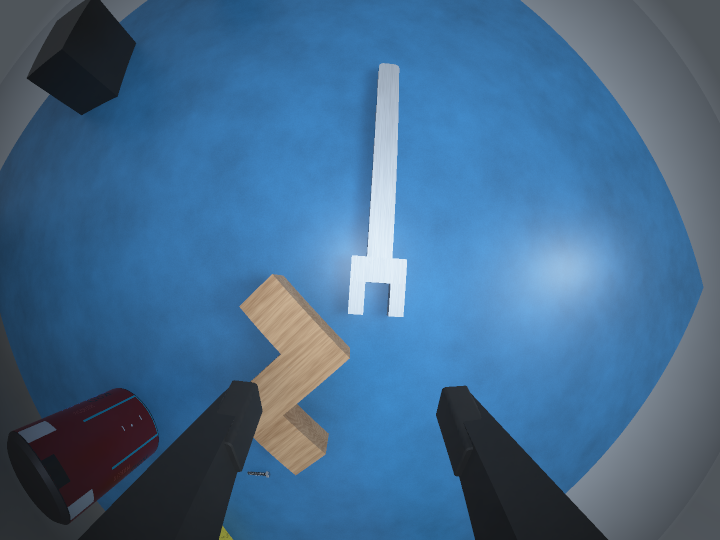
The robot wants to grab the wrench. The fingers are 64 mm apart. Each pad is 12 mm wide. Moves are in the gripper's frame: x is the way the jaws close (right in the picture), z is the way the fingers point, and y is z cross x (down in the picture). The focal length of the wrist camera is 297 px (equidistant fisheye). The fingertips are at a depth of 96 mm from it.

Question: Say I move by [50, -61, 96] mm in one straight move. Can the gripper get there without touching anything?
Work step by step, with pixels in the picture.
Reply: Path of the gripper's tip: [349, 403] to [437, 204]
Height above the table: 94 mm to 25 mm
Nothing is in the way.
Answer: Yes

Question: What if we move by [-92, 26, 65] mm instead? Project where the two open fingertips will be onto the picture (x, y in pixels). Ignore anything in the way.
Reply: [165, 343] and [251, 353]

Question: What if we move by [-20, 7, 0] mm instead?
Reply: [215, 404] and [382, 417]

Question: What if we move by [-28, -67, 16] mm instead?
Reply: [183, 202] and [365, 200]

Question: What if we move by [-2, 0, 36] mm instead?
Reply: [276, 346] and [415, 350]

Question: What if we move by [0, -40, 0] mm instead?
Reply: [244, 297] and [458, 302]

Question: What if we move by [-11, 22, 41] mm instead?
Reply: [266, 375] and [391, 380]

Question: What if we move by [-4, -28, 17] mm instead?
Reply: [253, 307] and [428, 312]

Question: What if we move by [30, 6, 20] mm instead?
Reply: [343, 381] and [487, 376]
